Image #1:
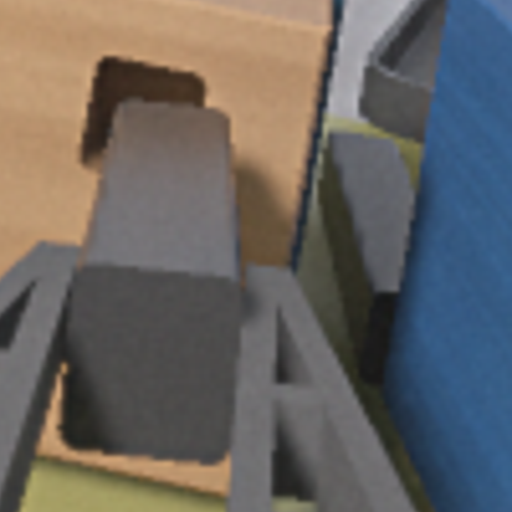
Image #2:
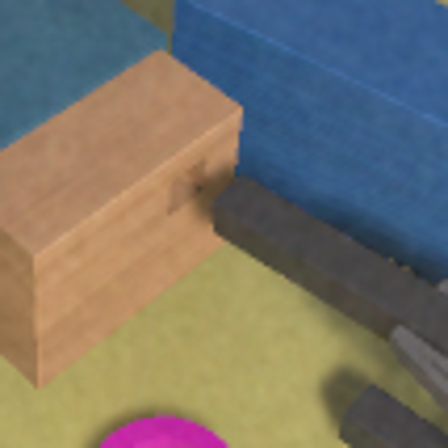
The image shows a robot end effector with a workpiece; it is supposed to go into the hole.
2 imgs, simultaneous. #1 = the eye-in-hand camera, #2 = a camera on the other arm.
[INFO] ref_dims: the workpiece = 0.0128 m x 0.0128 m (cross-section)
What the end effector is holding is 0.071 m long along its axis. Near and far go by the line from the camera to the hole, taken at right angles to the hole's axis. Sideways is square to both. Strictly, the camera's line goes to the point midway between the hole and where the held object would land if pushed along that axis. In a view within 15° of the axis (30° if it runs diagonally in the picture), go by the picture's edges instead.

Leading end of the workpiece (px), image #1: (168, 165)
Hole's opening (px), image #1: (142, 122)
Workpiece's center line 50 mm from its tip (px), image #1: (158, 287)
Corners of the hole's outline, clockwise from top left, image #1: (97, 52), (209, 76), (188, 192), (75, 168)
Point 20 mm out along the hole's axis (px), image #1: (127, 178)
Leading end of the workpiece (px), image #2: (228, 203)
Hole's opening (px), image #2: (187, 186)
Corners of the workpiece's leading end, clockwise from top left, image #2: (210, 202), (243, 171), (246, 205), (213, 235)
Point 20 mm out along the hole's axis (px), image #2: (245, 231)
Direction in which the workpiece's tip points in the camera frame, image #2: [-0.75, -0.42, 0.52]
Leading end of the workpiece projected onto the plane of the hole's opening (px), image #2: (197, 180)
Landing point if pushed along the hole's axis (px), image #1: (174, 135)

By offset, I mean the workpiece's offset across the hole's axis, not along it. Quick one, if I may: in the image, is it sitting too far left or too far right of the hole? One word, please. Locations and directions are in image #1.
right

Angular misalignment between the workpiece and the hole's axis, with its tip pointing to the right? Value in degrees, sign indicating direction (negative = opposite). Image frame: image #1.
-1.3

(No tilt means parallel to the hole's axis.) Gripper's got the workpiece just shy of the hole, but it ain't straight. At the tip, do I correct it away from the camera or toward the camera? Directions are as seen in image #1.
Toward

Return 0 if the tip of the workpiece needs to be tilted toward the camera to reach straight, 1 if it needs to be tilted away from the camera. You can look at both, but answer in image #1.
0

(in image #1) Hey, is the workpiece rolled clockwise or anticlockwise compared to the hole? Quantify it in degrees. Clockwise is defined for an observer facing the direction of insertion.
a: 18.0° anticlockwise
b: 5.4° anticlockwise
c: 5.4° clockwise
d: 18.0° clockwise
b
